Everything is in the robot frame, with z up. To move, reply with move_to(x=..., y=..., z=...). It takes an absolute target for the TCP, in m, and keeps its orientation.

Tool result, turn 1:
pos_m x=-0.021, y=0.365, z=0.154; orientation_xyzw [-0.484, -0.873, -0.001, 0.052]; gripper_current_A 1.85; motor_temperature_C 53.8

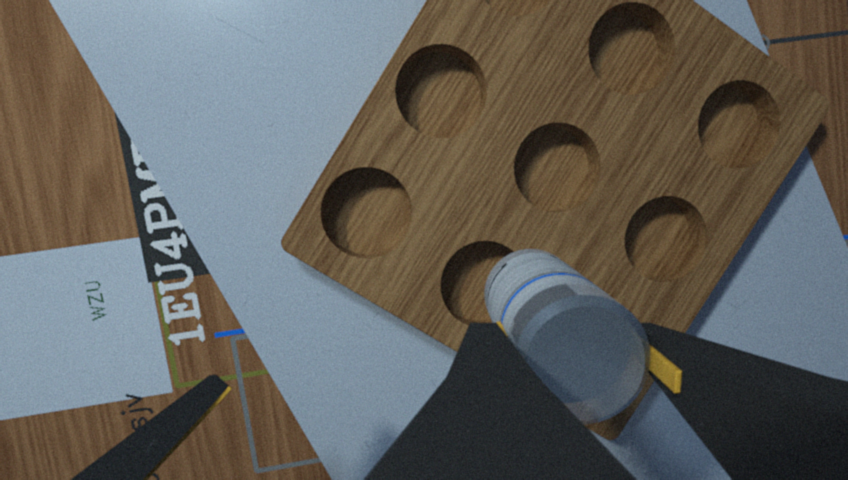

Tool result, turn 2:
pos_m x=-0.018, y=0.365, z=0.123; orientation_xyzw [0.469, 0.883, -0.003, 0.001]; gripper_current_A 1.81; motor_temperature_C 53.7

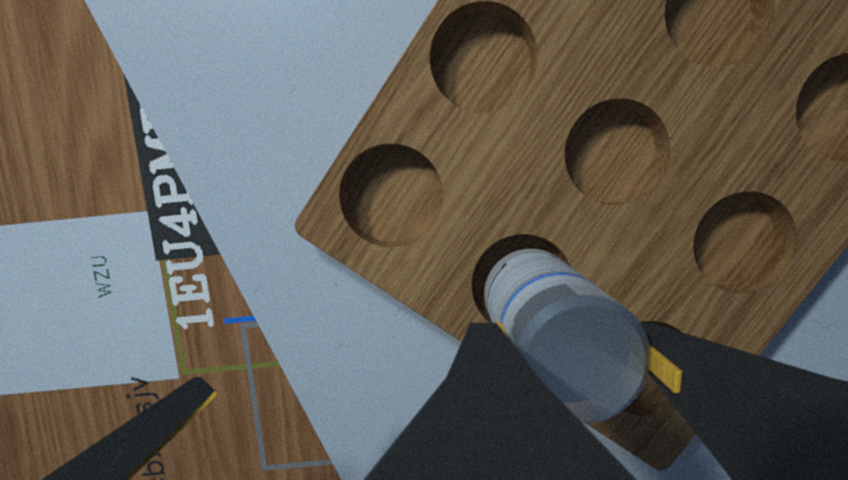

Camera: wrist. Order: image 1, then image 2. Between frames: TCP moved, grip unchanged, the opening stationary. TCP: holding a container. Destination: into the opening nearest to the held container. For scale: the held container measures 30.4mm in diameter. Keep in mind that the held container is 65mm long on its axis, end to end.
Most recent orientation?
[0.469, 0.883, -0.003, 0.001]

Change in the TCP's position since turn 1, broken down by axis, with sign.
x=0.003, y=0.000, z=-0.031

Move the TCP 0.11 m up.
move_to(x=-0.018, y=0.365, z=0.233)
